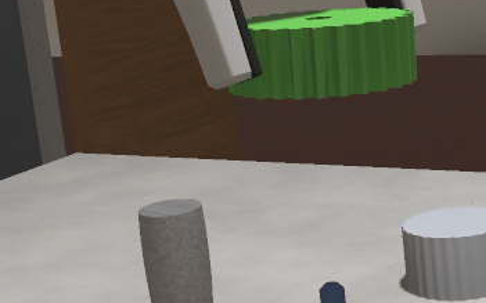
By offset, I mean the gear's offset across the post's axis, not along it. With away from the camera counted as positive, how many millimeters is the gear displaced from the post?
3 mm

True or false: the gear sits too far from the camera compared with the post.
True

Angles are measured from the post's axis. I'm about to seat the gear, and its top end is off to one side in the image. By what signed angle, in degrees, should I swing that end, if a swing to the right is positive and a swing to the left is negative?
-2°

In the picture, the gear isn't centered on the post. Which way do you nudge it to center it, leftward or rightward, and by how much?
Leftward, 3 mm

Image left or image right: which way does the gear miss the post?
Image right

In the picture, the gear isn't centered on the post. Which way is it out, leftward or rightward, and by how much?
Rightward, 3 mm

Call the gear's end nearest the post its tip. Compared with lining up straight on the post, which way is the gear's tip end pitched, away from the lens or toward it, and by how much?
Toward the lens, 2°

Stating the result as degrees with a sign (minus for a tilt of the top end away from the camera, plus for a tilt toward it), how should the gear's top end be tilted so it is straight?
+2°

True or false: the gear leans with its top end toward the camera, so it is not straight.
False
